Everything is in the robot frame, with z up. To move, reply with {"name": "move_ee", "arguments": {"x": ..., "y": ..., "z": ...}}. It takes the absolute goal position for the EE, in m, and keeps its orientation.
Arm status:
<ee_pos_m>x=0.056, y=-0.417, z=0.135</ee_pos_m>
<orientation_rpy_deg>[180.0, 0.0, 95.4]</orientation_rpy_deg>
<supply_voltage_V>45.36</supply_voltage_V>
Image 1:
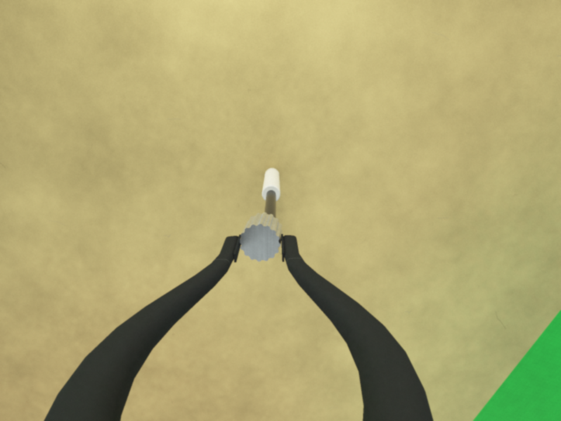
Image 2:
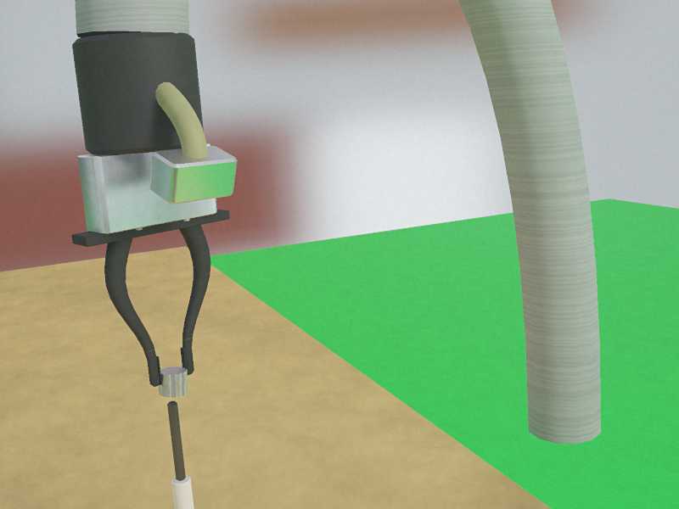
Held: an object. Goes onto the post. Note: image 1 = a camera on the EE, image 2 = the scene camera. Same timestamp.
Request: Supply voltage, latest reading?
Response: 45.36 V
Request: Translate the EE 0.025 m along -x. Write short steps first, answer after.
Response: Now at x=0.056, y=-0.417, z=0.135
Move by x=-0.025, y=0.000, z=0.000
x: 0.056 - 0.025 = 0.031
y: -0.417 + 0.000 = -0.417
z: 0.135 + 0.000 = 0.135
Answer: {"name": "move_ee", "arguments": {"x": 0.031, "y": -0.417, "z": 0.135}}
